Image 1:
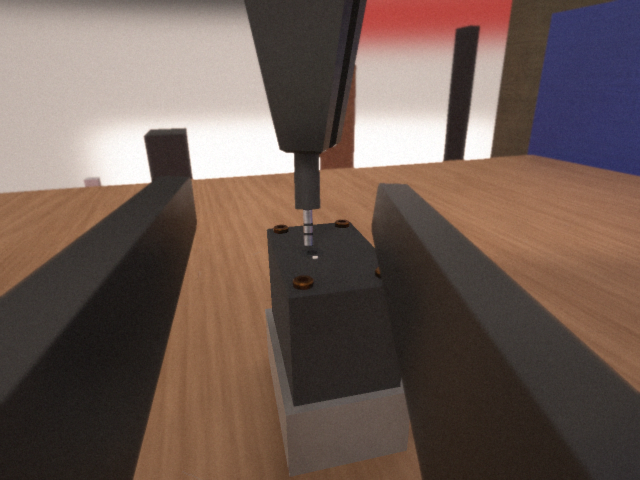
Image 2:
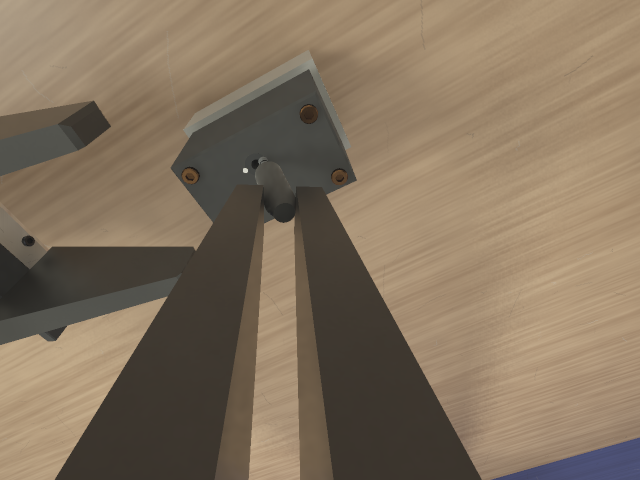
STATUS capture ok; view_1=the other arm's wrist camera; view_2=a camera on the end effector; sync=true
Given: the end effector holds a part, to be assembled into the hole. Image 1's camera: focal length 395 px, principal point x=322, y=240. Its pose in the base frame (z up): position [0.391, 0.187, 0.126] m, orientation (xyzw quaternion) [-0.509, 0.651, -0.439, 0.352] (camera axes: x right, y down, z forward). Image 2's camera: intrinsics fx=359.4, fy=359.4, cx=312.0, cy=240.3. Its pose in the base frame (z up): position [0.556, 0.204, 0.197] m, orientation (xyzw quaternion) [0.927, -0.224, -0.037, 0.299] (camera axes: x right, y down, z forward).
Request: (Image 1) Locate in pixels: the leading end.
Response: x=308, y=246
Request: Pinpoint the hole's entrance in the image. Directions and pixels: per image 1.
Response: x=312, y=252
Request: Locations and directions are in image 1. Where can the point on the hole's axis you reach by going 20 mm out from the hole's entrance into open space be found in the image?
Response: x=311, y=199
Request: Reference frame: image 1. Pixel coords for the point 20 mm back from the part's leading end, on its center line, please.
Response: x=307, y=191
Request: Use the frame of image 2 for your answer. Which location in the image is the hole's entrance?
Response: x=256, y=164
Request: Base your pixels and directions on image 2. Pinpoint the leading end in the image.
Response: x=263, y=160
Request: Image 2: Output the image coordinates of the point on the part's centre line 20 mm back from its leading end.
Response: x=271, y=181
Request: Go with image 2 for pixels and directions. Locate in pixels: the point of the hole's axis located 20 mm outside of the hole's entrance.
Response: x=252, y=188
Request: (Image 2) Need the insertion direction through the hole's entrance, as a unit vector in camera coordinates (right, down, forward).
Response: [-0.07, -0.57, 0.82]
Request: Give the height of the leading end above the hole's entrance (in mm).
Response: 1
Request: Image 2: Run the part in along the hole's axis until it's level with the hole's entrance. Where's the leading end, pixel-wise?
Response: x=263, y=159
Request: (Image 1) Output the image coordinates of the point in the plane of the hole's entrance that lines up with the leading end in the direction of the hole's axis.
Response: x=308, y=249
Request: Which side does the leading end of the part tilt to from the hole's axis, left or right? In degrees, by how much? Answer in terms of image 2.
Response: 10° left
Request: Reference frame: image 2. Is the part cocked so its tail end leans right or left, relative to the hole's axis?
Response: right
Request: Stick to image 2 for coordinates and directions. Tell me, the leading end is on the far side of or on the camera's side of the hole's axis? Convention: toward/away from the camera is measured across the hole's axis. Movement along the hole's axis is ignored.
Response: camera's side
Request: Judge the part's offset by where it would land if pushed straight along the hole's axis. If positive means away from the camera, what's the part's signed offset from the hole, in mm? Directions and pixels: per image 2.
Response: -3 mm
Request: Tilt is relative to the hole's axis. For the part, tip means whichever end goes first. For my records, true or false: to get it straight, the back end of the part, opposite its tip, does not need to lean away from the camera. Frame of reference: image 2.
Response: False
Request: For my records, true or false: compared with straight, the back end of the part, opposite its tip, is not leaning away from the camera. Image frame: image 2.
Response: True
